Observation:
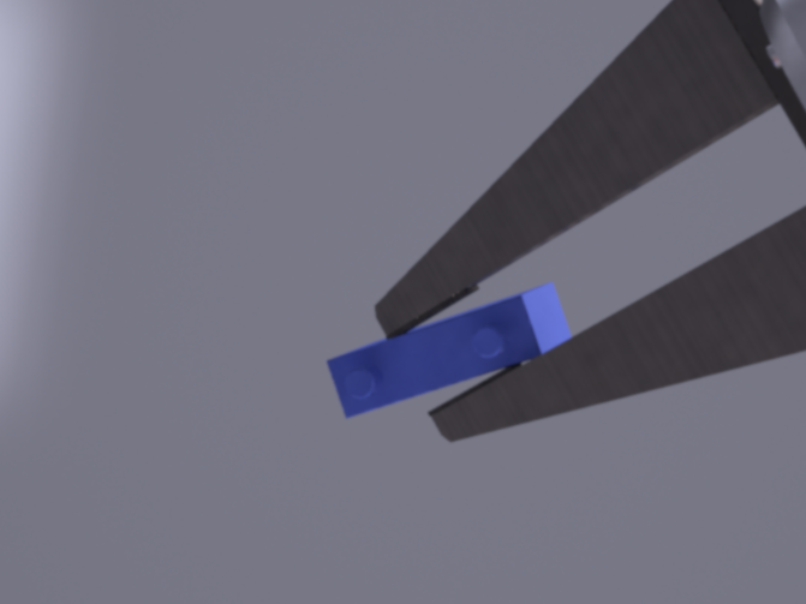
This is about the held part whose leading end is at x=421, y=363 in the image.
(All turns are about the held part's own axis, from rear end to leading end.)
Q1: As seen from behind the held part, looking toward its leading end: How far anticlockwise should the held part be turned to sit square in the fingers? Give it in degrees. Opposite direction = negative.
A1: -11.2

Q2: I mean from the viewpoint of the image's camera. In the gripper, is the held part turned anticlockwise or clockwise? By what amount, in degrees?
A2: Clockwise, 11.2°

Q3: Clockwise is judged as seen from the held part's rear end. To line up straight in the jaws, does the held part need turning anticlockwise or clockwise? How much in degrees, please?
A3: Clockwise, 11.2°
